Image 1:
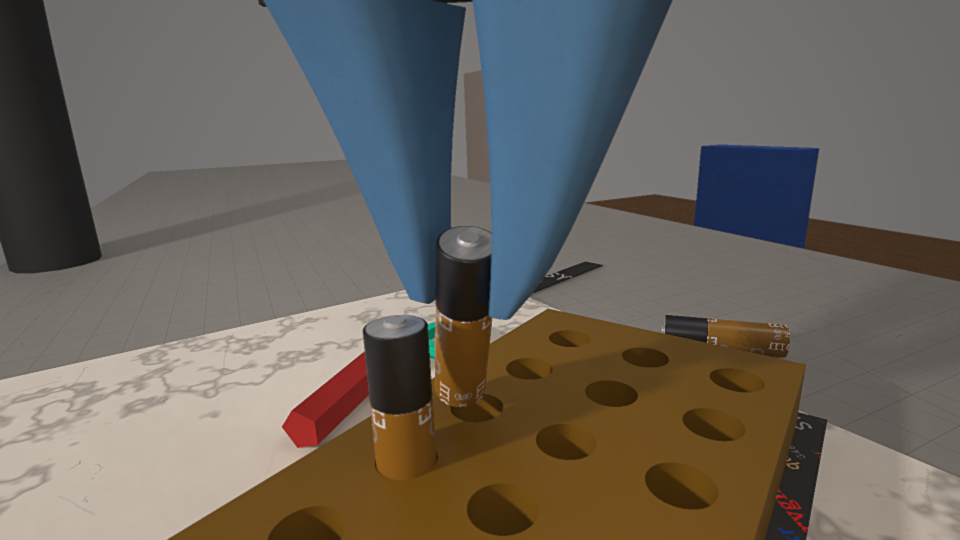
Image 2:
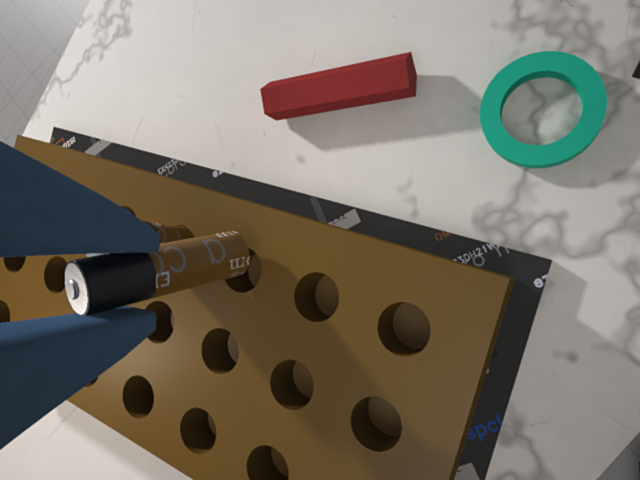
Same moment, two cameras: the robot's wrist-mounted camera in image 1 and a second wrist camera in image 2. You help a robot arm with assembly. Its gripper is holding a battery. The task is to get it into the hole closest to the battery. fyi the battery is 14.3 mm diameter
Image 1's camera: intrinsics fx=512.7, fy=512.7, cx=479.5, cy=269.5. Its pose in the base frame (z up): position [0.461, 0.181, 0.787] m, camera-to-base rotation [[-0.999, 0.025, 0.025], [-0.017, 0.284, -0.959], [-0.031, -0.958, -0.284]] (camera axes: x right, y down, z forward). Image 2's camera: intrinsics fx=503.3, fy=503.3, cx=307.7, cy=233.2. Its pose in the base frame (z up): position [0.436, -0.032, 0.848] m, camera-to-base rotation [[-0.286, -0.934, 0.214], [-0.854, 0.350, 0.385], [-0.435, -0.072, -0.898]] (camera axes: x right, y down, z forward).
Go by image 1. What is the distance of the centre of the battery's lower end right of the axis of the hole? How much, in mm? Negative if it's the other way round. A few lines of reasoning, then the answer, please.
Leading end at x=460, y=387, hole at x=476, y=407
Gap along the axis ≈ 5.0 mm
Pushed straight in, it lands at x=460, y=402
Its miss has a component of 16.0 px left
Scale that way ≈ 3.53 px/mm
Offset = 16.0 / 3.53 = 4.5 mm
Final answer: -4.5
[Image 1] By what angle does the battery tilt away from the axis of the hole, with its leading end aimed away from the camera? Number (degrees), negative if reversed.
21
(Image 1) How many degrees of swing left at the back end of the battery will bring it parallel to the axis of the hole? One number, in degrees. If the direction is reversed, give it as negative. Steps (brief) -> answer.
Leading end at x=460, y=387
50 mm back along its center line: x=468, y=242
If it were straight, that would be at x=451, y=212
The difference has a component of 15.5 px right
At about 4.18 px/mm, that's 15.5 / 4.18 = 3.7 mm
Its back end leans asin(3.7 / 50) = 4° that way, so its leading end points left
Final answer: 4
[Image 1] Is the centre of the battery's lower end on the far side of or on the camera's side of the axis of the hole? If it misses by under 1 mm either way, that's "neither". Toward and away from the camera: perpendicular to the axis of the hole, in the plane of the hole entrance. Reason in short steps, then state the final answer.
Image 1: leading end at x=460, y=387, hole at x=476, y=407
Image 2: leading end at x=235, y=253, hole at x=241, y=269
Let g be the gap along the axis, d the offset away from image 1's camera, and s the offset to the right in image 1
s ≈ -4.5 mm
In image 1 it looks 5.6 mm out along the axis: 0.85 g + 0.52 d + 0.01 s = 5.6
In image 2 it looks 2.1 mm out along the axis: 0.55 g - 0.77 d - 0.33 s = 2.1
Solving: g = 5.0 mm, d = 2.7 mm
Final answer: far side
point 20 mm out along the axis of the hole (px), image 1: x=474, y=341
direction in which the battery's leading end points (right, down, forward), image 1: [-0.06, 0.79, 0.61]
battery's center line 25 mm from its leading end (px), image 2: x=165, y=268
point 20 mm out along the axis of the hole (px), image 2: x=203, y=269
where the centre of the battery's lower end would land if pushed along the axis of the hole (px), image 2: x=244, y=253
